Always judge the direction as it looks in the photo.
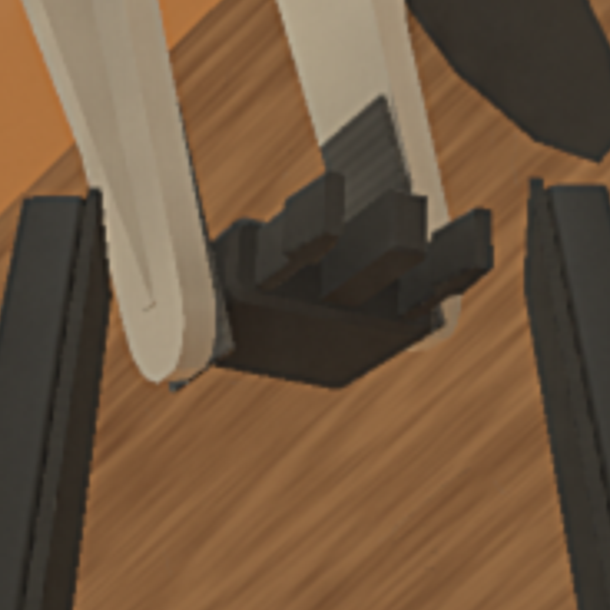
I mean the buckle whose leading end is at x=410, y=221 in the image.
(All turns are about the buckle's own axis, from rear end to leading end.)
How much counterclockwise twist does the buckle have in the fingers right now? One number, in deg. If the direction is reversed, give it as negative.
-17
